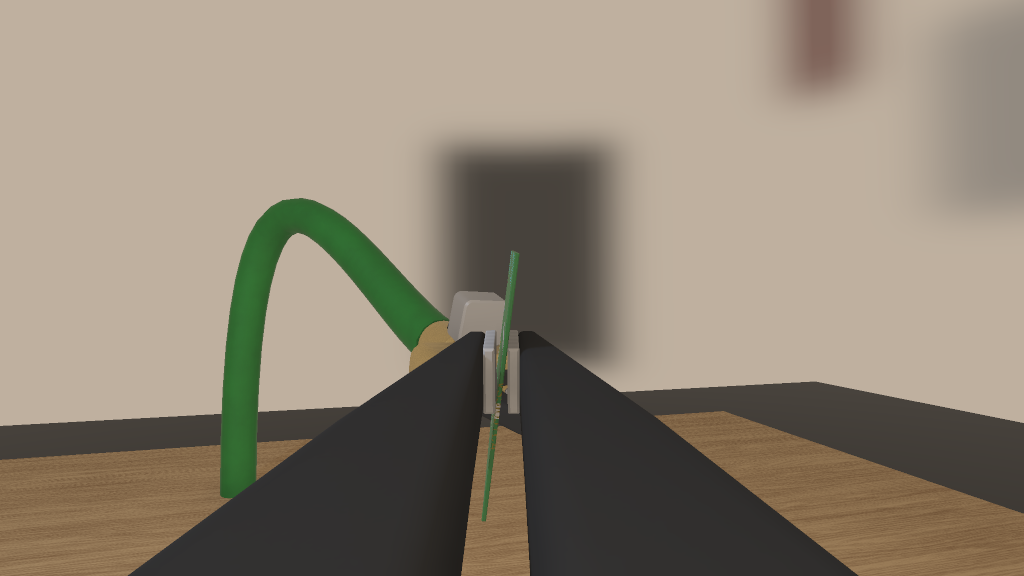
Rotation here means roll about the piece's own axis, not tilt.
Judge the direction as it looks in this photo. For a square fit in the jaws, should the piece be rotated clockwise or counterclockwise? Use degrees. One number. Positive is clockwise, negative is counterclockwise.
-7
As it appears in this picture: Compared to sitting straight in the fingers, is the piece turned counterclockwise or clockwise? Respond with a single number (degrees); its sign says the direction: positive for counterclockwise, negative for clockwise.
-7
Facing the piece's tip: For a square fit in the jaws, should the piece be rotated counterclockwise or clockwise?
Clockwise
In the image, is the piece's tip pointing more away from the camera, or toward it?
Away
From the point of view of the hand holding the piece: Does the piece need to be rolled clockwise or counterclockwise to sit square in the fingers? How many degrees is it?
7° counterclockwise
